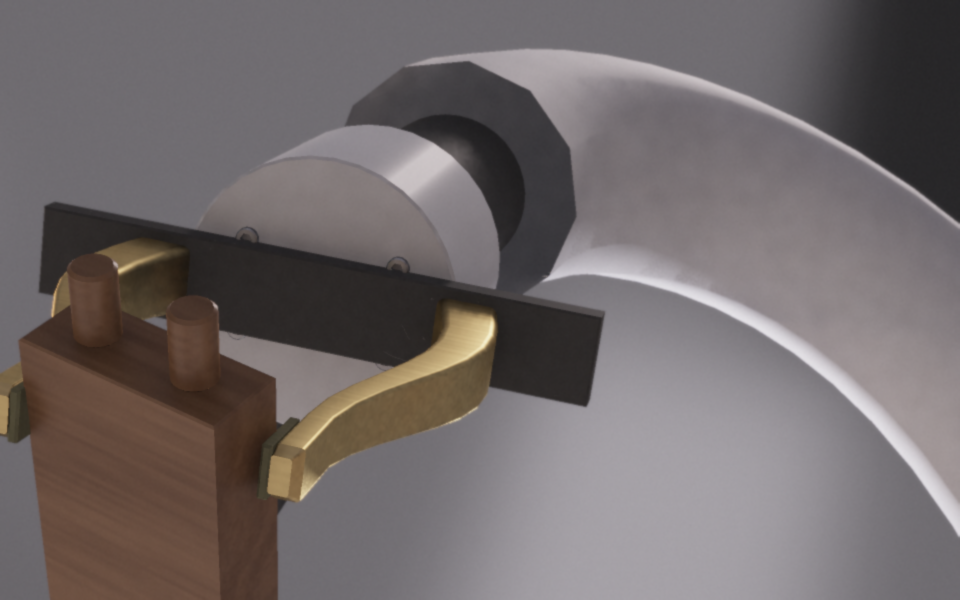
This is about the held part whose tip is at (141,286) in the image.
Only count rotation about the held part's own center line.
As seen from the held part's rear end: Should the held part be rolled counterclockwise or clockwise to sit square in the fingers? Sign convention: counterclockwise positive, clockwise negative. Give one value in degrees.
-16.1
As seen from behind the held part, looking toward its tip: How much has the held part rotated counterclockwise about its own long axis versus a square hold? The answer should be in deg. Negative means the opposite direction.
16.1
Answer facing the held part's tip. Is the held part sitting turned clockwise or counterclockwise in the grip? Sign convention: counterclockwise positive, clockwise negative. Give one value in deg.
-16.1
